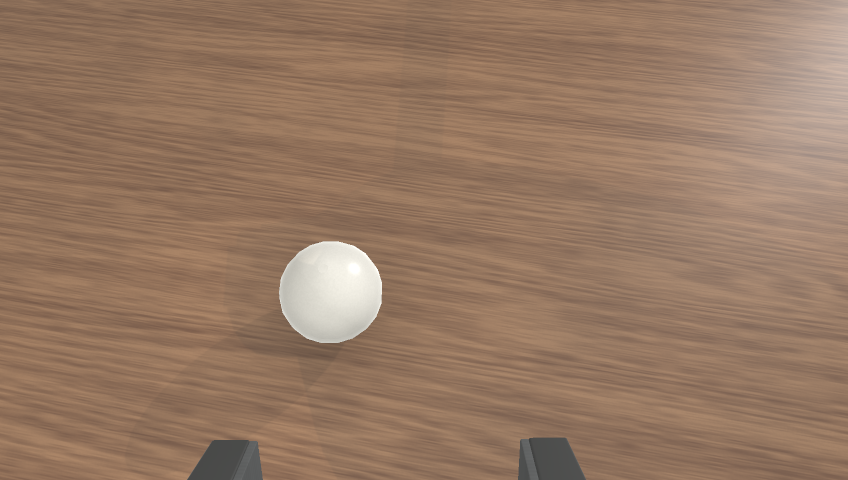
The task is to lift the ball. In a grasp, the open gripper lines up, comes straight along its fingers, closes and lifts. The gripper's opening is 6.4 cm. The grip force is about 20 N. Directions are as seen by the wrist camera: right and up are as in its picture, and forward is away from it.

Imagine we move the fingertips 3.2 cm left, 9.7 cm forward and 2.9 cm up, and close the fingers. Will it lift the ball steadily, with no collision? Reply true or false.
false

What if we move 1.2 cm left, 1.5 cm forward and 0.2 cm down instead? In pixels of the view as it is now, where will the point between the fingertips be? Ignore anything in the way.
(350, 456)

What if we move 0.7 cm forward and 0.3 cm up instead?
(391, 447)

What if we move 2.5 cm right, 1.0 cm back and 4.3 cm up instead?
(493, 303)

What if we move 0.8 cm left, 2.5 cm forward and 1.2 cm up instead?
(367, 395)

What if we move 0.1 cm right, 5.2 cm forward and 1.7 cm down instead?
(402, 457)

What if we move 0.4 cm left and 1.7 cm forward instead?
(377, 445)
